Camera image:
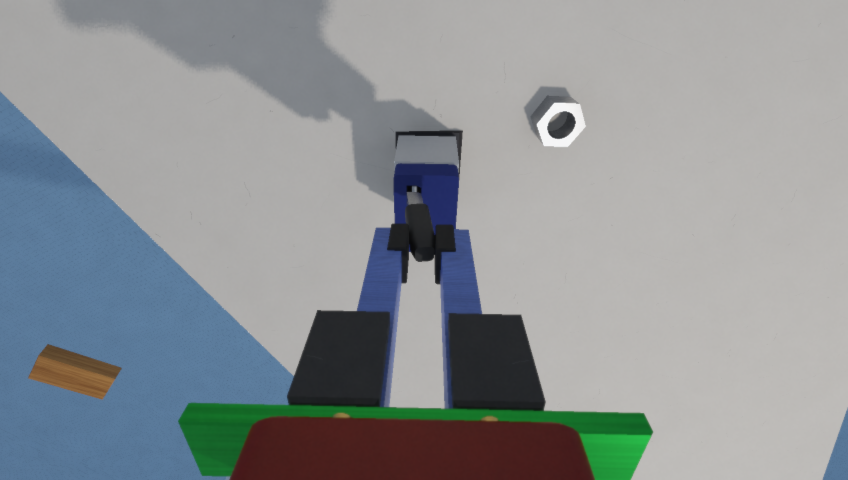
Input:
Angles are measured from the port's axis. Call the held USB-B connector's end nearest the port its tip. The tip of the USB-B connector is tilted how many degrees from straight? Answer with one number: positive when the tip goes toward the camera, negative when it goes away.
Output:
+6°
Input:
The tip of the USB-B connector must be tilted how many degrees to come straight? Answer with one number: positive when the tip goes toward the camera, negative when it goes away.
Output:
-6°
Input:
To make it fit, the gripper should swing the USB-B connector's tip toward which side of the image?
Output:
Right
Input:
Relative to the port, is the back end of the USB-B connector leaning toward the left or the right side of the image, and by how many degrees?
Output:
Toward the right side, 9 degrees
